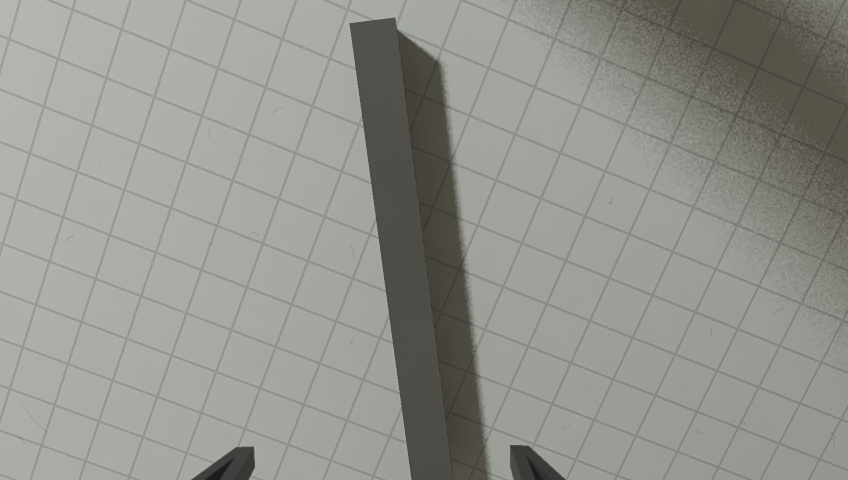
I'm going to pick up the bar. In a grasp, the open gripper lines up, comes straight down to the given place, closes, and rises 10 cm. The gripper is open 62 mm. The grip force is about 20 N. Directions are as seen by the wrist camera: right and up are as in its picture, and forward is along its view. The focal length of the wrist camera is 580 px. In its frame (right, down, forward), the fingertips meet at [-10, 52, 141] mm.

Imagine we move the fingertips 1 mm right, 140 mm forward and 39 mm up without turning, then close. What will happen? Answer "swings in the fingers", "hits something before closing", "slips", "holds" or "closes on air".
closes on air
